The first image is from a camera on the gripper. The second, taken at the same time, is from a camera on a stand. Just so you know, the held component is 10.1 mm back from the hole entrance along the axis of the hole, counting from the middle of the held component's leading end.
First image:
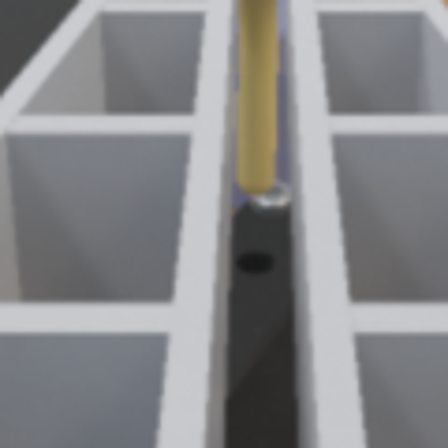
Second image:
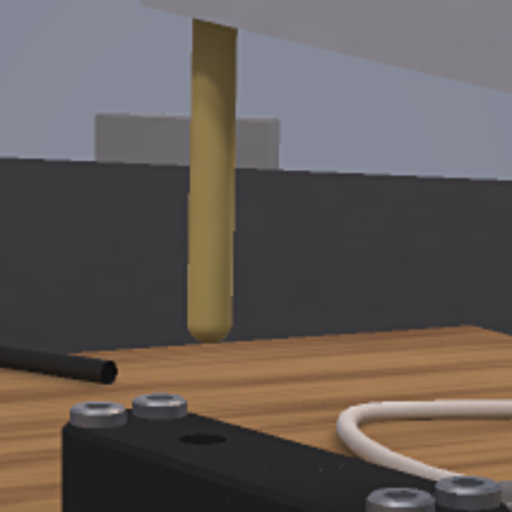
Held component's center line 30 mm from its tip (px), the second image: (214, 50)
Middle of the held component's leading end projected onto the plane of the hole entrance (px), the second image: (208, 439)
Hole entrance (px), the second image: (202, 439)
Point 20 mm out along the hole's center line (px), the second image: (203, 246)
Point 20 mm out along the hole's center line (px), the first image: (253, 115)
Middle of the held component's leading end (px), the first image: (255, 192)
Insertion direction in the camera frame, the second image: [-0.01, 1.00, 0.10]
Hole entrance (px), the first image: (255, 262)
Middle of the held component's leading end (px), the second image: (209, 343)
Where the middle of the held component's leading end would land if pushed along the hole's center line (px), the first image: (256, 265)
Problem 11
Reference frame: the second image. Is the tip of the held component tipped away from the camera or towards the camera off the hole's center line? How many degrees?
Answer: Towards, 1 degree
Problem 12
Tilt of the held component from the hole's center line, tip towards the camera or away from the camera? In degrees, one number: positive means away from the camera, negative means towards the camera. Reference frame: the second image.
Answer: -1
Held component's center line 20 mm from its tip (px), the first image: (258, 39)
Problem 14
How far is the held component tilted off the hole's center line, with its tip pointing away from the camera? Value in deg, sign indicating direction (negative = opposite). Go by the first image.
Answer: 0
